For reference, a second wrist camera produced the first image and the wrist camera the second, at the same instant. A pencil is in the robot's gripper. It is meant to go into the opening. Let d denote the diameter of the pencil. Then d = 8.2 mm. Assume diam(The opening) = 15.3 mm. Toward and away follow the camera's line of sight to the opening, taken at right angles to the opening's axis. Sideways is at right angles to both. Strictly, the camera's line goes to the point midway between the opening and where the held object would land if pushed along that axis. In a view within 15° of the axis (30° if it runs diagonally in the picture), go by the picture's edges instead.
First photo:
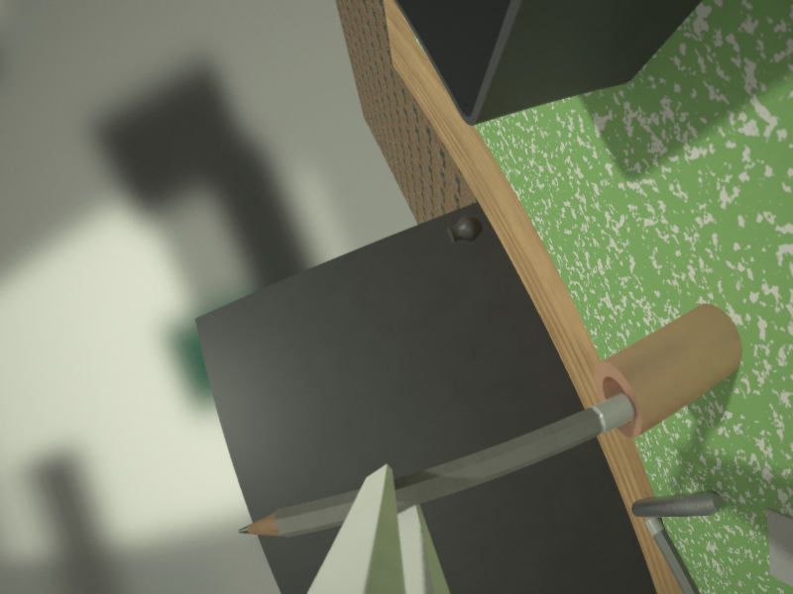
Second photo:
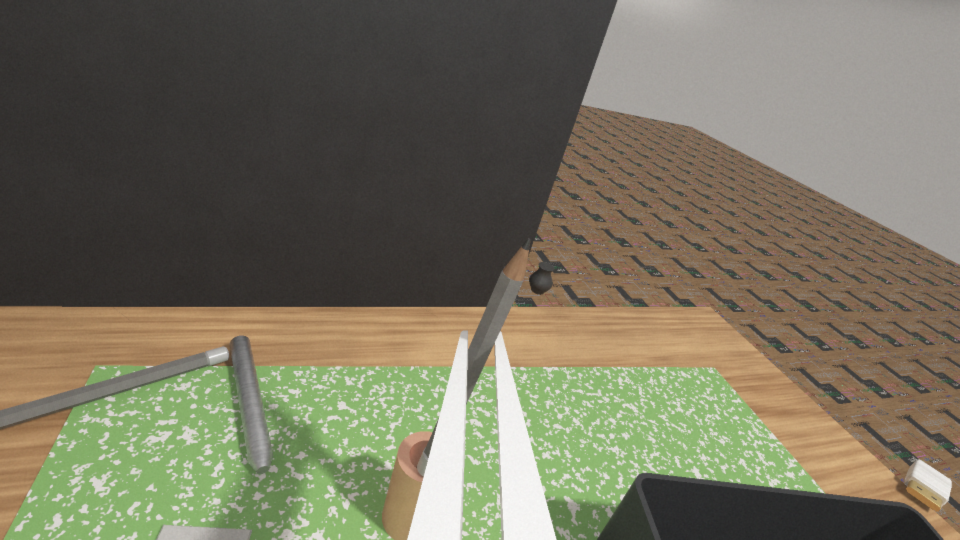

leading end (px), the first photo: (627, 405)
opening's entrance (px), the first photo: (616, 400)
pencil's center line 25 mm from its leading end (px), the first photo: (548, 441)
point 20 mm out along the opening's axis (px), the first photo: (558, 431)
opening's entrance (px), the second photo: (427, 456)
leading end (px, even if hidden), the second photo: (426, 469)
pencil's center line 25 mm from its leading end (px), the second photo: (444, 428)
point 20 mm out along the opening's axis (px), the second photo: (437, 422)
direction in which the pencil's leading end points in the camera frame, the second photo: [-0.33, 0.81, 0.48]
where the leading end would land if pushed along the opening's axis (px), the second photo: (426, 470)
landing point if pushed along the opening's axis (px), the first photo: (629, 405)

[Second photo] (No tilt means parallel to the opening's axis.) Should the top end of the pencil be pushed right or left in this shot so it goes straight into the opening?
Left.

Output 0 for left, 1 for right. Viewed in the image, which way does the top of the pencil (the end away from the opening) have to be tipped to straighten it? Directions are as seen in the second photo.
0

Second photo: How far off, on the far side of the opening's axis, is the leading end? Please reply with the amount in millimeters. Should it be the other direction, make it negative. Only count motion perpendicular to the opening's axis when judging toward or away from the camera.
-6.7

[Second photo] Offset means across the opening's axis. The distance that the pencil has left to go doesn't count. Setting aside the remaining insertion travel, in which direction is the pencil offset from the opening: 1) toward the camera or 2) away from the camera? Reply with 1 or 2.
1

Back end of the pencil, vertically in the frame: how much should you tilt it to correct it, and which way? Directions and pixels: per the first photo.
4.0°, down
